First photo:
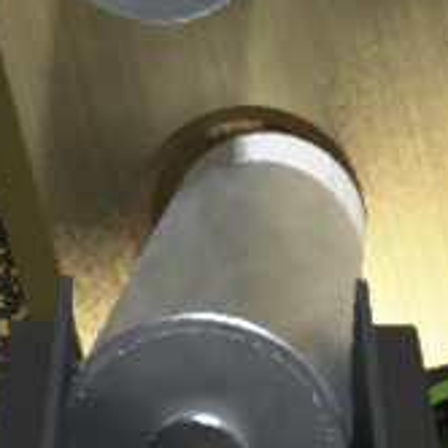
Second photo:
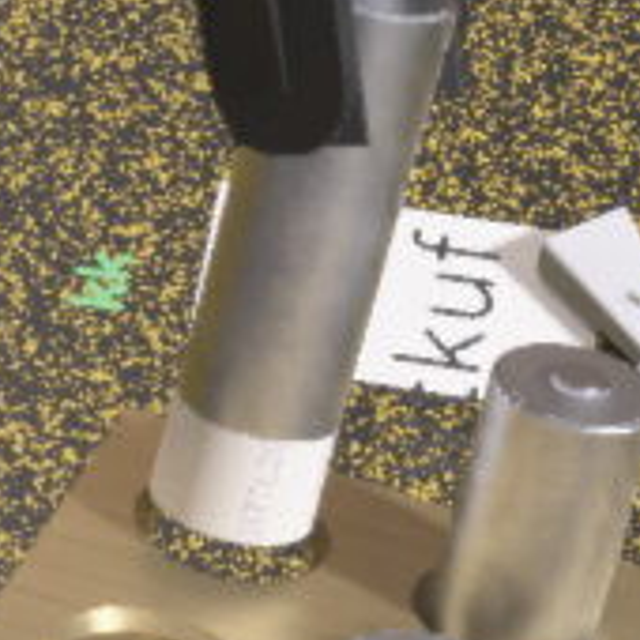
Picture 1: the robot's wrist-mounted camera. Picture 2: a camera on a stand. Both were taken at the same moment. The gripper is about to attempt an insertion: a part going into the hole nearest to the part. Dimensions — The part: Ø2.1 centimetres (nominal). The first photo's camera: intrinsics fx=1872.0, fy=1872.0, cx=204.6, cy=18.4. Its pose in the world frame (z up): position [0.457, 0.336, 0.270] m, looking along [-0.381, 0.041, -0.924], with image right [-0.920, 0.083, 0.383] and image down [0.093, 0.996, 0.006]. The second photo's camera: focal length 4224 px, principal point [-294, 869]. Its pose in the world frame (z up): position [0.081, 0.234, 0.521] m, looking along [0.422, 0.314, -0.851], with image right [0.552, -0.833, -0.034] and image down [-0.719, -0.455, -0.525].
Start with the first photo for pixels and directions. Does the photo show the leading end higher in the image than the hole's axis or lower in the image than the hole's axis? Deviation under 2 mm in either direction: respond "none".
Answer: none
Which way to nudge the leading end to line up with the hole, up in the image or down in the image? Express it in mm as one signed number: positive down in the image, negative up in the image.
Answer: 0.0
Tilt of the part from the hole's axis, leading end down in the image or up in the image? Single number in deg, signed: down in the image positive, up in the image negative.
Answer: -0.7
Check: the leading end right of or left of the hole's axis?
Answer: right
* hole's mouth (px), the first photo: [248, 221]
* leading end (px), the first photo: [267, 229]
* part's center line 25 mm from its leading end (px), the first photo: [249, 291]
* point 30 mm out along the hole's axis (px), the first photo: [257, 291]
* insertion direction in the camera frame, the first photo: [0.00, -0.11, 0.99]
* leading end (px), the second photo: [230, 507]
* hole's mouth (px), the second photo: [231, 527]
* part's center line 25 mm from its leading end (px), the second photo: [278, 329]
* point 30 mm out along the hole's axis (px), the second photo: [280, 322]
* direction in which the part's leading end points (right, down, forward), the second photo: [-0.18, 0.84, 0.52]
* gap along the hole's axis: 3.8 mm
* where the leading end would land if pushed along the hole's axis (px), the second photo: [224, 532]
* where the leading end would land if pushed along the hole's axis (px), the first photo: [266, 221]
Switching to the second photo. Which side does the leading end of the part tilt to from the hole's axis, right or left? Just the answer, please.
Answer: left
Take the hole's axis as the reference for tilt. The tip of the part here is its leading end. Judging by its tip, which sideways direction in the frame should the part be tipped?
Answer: Right
